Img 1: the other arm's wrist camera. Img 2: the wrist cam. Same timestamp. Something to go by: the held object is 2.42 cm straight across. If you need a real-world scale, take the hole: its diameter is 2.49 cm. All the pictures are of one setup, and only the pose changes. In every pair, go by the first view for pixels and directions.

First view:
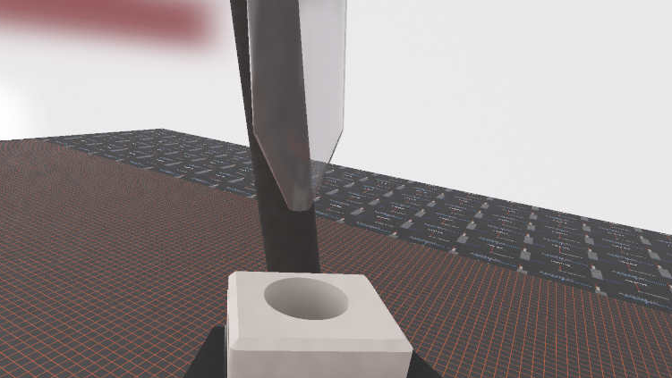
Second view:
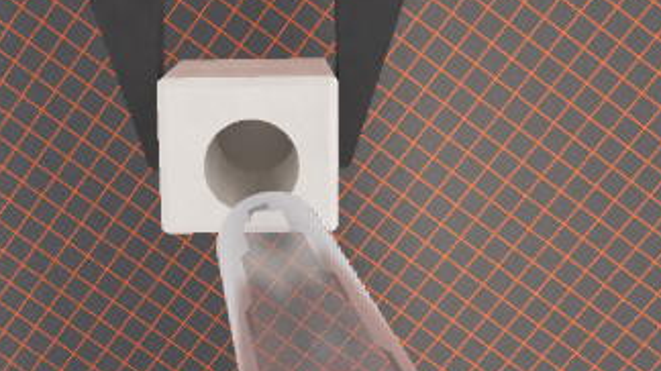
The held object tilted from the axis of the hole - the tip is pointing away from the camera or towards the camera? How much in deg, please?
0.8° away
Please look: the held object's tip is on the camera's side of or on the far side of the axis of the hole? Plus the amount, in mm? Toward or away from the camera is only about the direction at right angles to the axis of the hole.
7.6 mm to the far side
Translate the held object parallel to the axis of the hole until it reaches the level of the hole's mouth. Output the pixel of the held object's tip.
(291, 283)

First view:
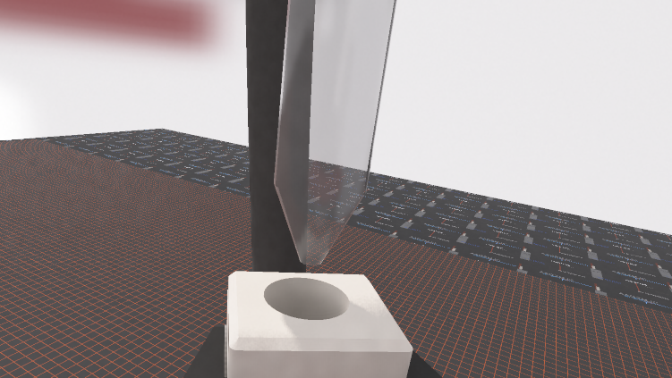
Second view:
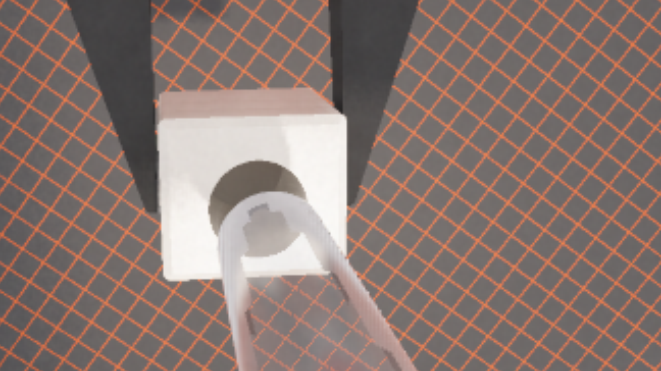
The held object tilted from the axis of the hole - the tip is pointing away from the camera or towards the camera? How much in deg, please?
0.0°
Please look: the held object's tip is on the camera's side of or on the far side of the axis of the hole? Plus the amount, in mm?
0.0 mm
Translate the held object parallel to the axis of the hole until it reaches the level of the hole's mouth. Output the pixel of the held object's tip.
(306, 296)

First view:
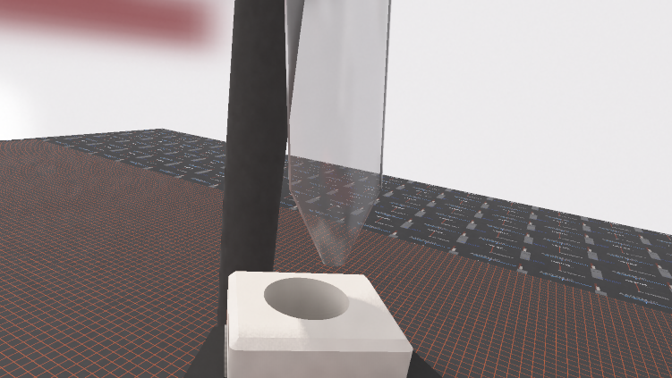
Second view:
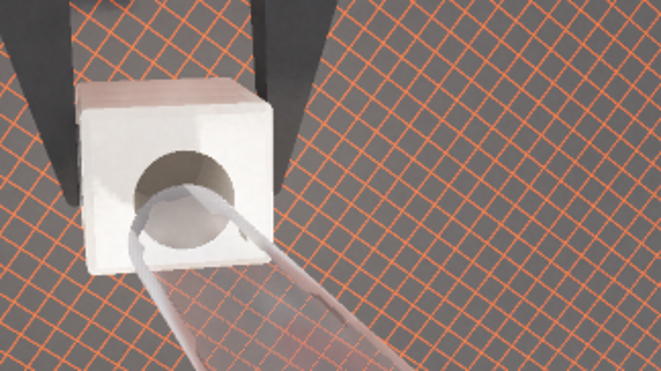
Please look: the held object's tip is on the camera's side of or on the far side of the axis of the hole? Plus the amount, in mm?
1.8 mm to the far side
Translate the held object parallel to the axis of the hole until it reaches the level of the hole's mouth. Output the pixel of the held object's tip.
(328, 297)

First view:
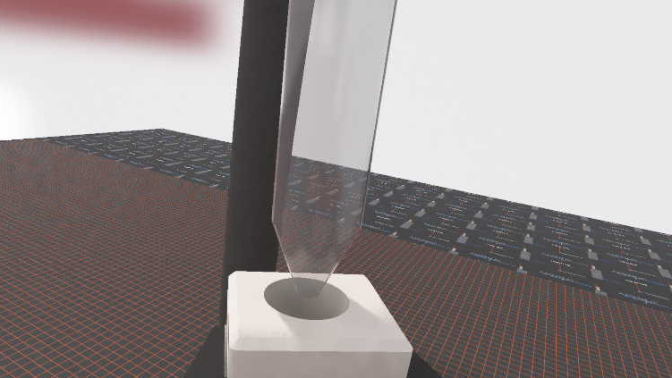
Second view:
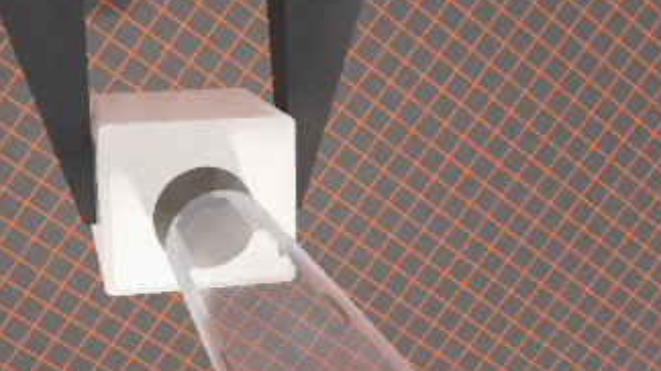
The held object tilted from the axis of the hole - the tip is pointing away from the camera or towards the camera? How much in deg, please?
0.0°
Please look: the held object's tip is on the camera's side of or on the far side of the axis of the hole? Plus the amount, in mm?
0.1 mm to the far side
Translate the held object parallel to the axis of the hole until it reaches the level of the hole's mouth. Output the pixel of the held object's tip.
(307, 296)

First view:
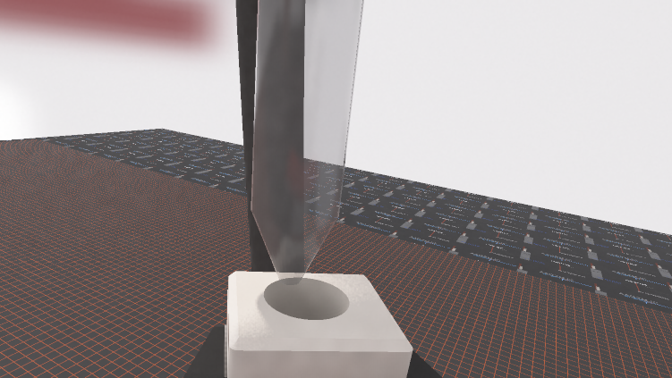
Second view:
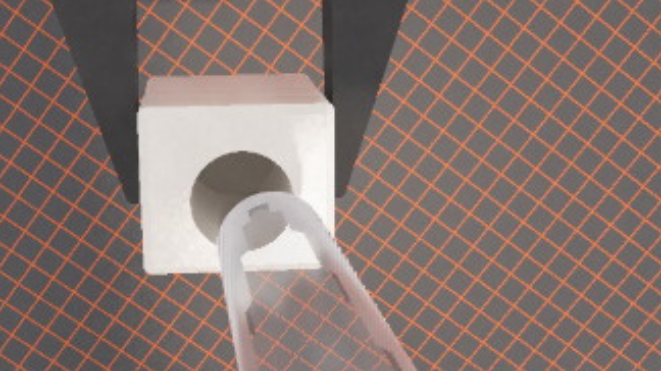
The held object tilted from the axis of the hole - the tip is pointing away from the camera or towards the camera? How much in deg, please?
1.7° away
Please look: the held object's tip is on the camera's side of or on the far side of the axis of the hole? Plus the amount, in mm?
2.9 mm to the far side
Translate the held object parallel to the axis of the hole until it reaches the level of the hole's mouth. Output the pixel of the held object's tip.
(288, 290)
